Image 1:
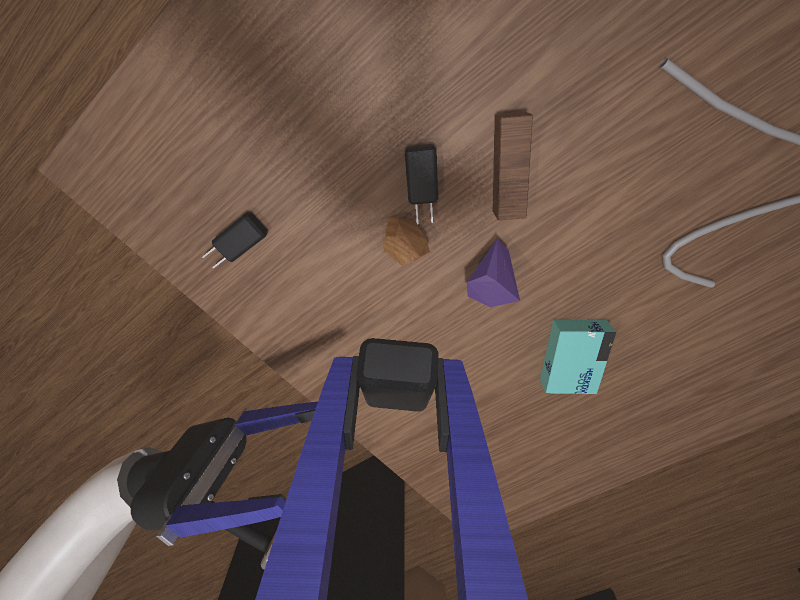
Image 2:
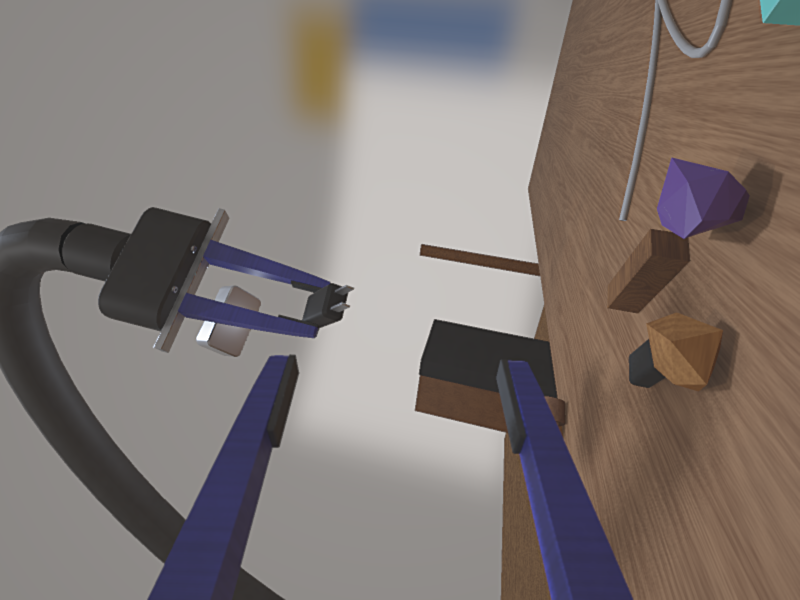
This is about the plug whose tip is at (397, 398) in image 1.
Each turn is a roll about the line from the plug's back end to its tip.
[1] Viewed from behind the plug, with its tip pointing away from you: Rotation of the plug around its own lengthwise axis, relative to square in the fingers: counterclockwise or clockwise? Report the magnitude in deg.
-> 4 degrees clockwise

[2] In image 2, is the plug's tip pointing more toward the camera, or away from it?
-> toward
